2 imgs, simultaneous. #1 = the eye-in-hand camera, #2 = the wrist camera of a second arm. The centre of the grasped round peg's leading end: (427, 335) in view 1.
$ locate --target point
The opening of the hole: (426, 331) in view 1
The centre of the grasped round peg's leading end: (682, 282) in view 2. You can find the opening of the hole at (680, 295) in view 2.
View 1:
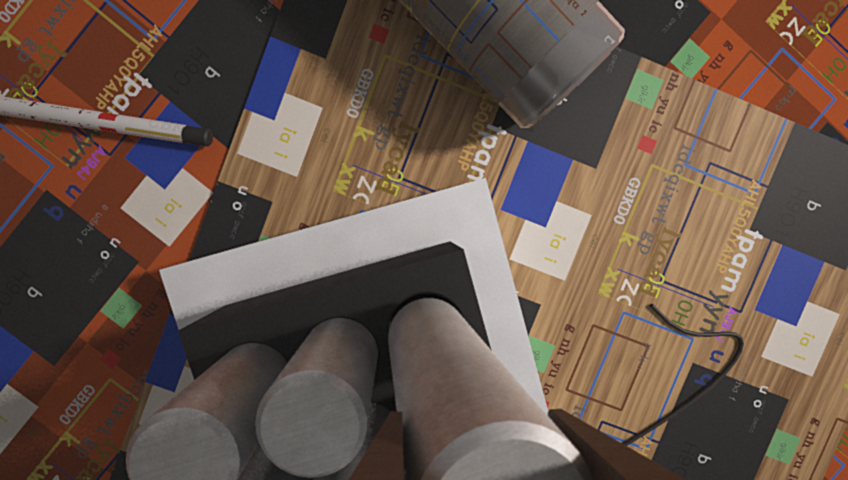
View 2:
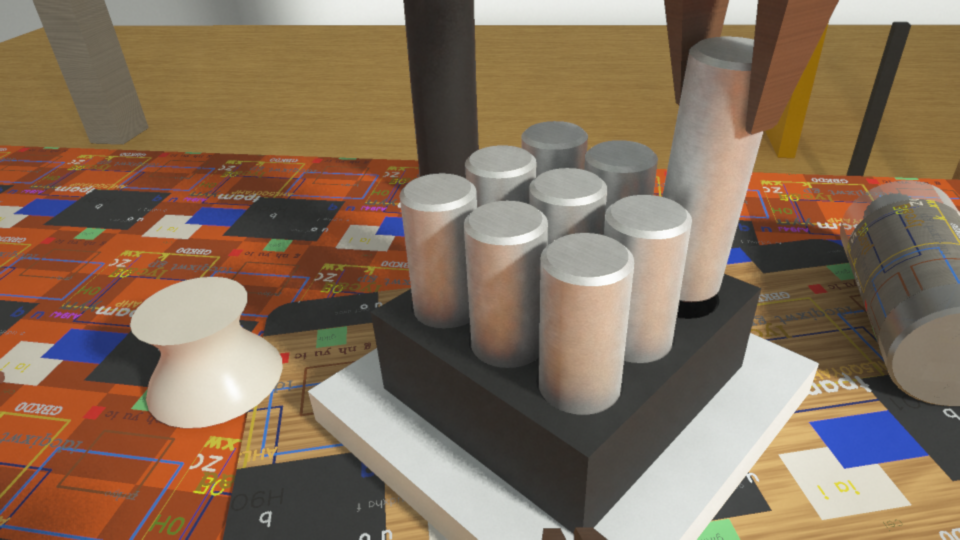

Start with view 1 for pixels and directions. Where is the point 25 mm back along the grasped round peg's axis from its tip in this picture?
(436, 356)
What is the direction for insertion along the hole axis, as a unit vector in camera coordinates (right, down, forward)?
[-0.04, -0.06, 1.00]
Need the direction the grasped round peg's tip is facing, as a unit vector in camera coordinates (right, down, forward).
[-0.10, -0.06, 0.99]
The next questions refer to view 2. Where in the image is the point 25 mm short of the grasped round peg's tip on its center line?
(693, 236)
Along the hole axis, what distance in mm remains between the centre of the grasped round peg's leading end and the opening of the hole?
7.6 mm
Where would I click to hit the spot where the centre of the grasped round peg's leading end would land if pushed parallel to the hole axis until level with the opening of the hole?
(680, 295)
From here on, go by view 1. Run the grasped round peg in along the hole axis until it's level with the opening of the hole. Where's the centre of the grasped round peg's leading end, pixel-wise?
(426, 330)
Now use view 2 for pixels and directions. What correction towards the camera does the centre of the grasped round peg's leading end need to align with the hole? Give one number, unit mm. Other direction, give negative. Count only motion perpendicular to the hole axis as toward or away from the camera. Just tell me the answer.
+0.2
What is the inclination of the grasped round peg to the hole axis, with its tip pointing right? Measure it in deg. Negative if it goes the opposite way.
-3
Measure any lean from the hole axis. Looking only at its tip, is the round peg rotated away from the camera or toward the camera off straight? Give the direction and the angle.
Away from the camera, 2°
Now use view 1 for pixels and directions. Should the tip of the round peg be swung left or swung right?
It should be swung right.
